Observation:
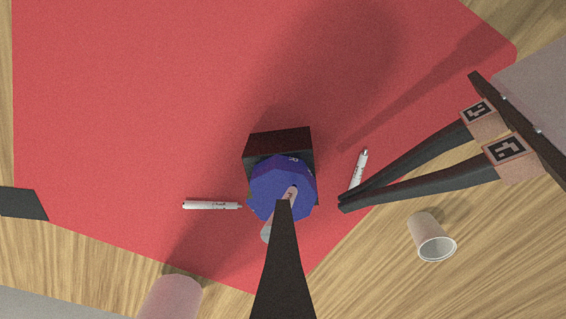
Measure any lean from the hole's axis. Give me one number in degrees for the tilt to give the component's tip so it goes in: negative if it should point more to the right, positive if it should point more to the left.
+10°

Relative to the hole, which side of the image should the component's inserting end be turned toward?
Left

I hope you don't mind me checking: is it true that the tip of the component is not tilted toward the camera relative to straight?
Yes

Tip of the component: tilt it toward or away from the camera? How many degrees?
Toward, 17°

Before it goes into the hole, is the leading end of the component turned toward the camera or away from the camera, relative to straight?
away
